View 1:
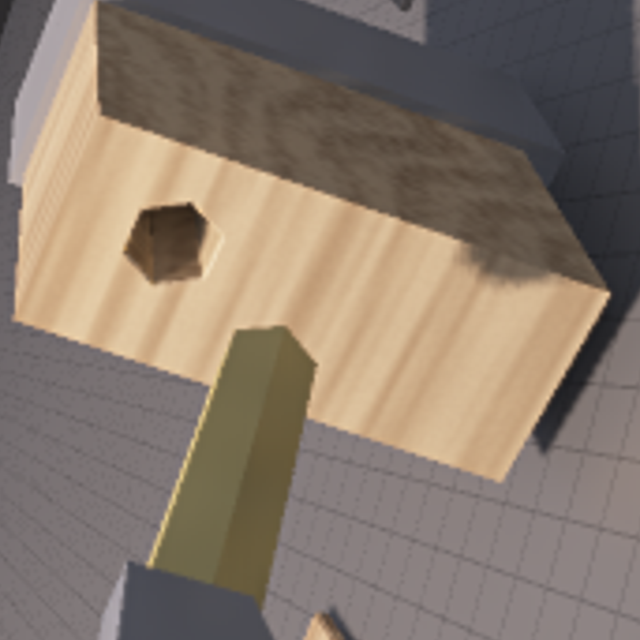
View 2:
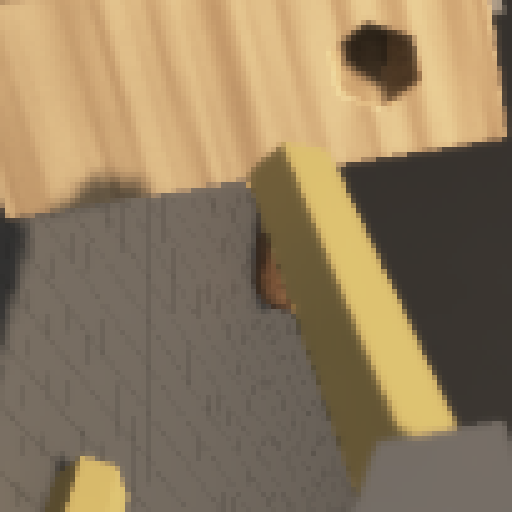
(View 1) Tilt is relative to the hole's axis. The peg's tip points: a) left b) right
b

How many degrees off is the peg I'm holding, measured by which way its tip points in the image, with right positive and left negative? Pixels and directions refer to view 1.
12°

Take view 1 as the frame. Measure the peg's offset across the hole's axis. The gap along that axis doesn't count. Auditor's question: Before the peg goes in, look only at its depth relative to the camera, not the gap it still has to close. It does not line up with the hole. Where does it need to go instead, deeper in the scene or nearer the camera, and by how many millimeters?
Nearer the camera, 3.7 mm

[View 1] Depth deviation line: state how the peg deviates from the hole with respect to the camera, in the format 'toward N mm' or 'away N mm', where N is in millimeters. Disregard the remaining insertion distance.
away 3.7 mm

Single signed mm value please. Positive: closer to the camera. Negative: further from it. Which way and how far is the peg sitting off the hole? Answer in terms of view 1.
-3.7

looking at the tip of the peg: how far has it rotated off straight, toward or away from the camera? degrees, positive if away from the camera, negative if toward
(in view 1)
+9°

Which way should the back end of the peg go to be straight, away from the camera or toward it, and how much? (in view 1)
Away from the camera, 9 degrees.

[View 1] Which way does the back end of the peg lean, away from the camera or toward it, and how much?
Toward the camera, 9 degrees.

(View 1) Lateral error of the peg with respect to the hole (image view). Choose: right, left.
Right

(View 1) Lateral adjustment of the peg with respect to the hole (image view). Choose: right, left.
Left

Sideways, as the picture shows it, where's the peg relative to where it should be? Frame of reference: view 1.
Too far right
